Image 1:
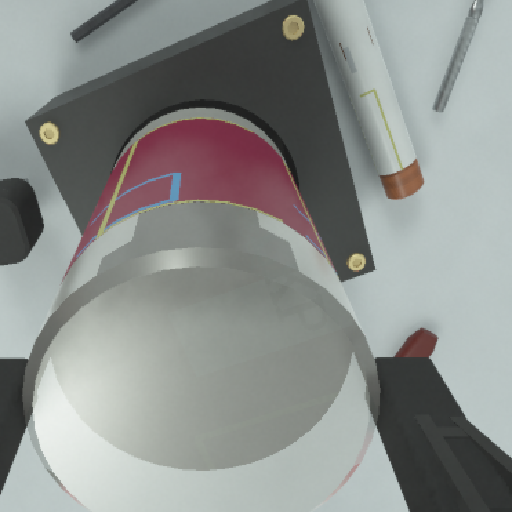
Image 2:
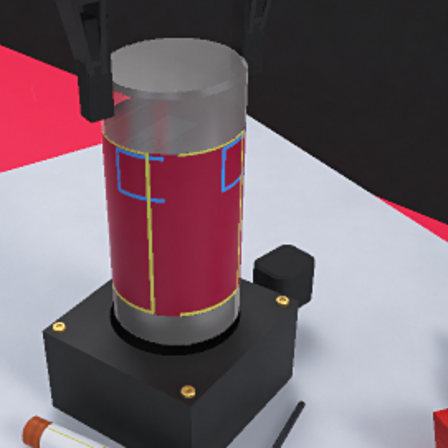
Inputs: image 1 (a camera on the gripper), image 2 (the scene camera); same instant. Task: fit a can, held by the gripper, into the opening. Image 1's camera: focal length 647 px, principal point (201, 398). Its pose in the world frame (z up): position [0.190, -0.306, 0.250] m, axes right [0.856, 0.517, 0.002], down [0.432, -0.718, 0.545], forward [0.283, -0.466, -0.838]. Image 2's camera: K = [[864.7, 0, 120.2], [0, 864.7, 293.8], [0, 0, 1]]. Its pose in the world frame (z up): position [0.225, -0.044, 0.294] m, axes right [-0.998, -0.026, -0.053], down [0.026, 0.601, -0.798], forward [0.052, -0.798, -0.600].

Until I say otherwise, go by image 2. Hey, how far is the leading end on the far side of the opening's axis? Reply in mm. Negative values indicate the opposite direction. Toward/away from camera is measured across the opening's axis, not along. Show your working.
Image 2: leading end at (176, 308), opening at (174, 312)
Image 1: leading end at (201, 206), opening at (204, 204)
Let g be the gap along the axis, d the offset away from image 2's camera, and s the offset to the right in image 2
s ≈ 0.8 mm
In image 2 it looks 2.2 mm out along the axis: 0.79 g + 0.62 d = 2.2
In image 1 it looks 0.6 mm out along the axis: 0.28 g + 0.81 d - 0.52 s = 0.6
Solving: g = 2.5 mm, d = 0.4 mm
=> 0.4
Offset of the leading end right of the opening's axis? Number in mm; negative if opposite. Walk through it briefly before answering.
Leading end at (176, 308), opening at (174, 312)
Gap along the axis ≈ 2.5 mm
Pushed straight in, it lands at (176, 312)
Its miss has a component of 1.8 px right
Scale that way ≈ 2.18 px/mm
Offset = 1.8 / 2.18 = 0.8 mm
=> 0.8
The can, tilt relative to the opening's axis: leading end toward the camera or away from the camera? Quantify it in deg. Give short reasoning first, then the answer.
If it were straight, the can would be seen about 52° from end-on
It's seen about 52° from end-on
Its rear end leans 52 - 52 = 0°
=> 0°
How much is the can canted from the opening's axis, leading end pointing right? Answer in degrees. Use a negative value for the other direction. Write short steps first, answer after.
Leading end at (176, 308)
50 mm back along its center line: (174, 214)
If it were straight, that would be at (174, 214)
The difference has a component of 0.0 px left
At about 2.37 px/mm, that's 0.0 / 2.37 = 0.0 mm
Its rear end leans asin(0.0 / 50) = 0° that way
=> 0
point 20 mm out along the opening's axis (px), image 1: (204, 224)
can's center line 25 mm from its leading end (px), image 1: (201, 232)
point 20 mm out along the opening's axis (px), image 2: (174, 277)
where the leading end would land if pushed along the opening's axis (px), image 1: (201, 203)
